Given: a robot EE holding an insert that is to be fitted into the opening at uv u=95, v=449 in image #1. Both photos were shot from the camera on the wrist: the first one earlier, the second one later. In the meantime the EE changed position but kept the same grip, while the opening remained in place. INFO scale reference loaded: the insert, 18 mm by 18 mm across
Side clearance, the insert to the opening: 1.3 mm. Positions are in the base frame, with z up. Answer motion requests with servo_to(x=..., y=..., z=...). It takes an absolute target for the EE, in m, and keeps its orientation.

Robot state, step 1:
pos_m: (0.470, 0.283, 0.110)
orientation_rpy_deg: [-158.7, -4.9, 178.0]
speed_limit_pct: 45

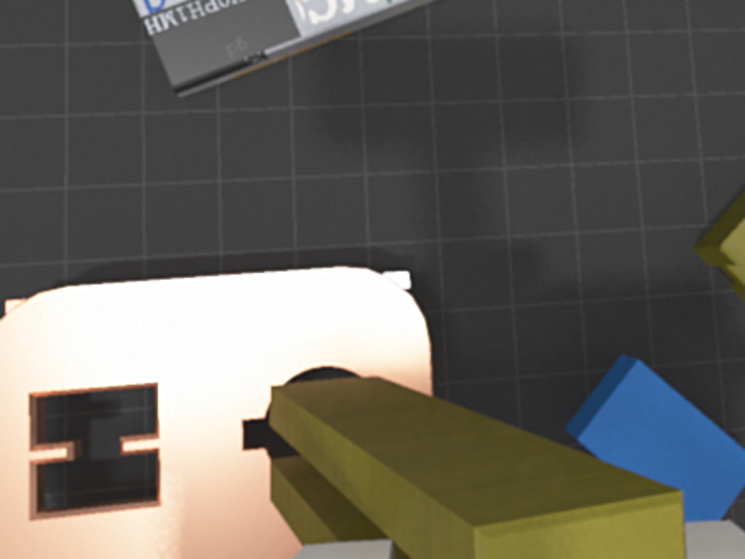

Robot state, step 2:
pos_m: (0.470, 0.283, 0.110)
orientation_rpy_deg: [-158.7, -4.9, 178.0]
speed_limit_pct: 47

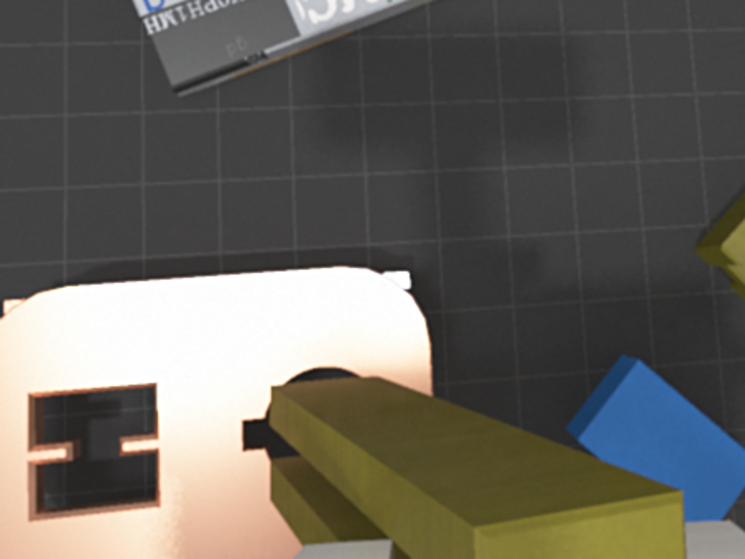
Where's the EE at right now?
(0.470, 0.283, 0.110)
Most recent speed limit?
47%
